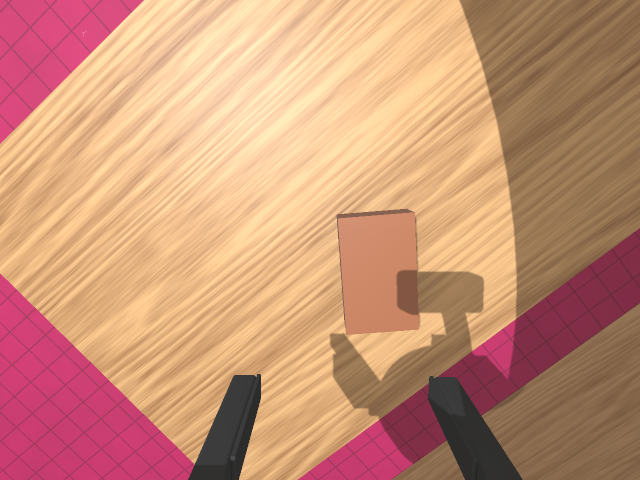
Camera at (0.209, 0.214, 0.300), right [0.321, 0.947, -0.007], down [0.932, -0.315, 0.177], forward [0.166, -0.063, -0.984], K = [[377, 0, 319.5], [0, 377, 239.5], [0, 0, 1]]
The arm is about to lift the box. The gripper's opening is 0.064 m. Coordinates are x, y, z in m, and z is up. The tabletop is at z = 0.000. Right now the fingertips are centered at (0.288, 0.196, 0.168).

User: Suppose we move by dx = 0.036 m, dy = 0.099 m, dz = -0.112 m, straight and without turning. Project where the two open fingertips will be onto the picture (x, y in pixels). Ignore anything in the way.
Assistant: (443, 297) and (538, 298)

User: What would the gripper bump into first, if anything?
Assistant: Nothing
